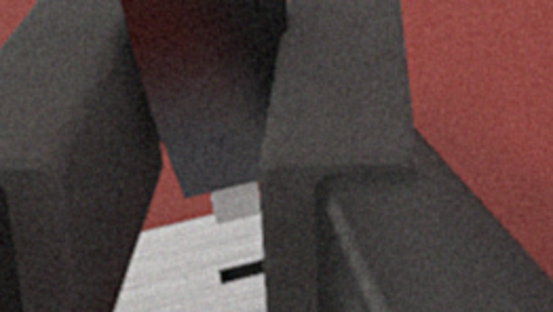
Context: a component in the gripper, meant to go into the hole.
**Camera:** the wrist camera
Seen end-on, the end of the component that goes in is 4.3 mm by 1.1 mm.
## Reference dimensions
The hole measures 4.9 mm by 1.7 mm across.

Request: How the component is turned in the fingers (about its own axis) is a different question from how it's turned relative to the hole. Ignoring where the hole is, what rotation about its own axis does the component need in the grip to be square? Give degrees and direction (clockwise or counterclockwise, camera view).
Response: 16° clockwise
